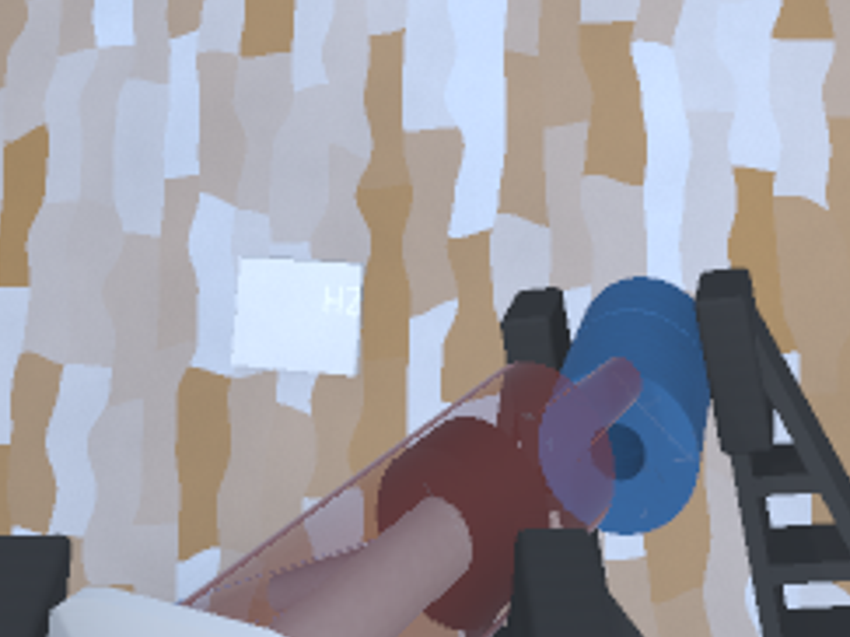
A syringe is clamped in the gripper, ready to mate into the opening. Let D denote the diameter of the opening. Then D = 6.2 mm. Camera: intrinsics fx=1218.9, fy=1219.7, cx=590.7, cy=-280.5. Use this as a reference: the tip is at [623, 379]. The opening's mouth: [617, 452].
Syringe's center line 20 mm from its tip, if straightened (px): [589, 490]
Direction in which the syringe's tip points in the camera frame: [0.52, 0.03, 0.85]
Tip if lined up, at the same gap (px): [616, 457]

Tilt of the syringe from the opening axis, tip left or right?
Right

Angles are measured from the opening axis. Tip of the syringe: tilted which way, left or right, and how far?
20° to the right
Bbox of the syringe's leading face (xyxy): [604, 357, 641, 401]

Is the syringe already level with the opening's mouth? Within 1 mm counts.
Yes
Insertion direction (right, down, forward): [0.18, 0.01, 0.98]
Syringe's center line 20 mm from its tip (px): [518, 470]
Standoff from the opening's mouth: 1.0 mm
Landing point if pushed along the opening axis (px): [624, 374]

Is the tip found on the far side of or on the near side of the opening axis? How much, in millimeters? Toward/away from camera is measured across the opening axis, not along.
Near side, 8.4 mm

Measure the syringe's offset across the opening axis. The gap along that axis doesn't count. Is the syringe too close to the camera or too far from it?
Too close
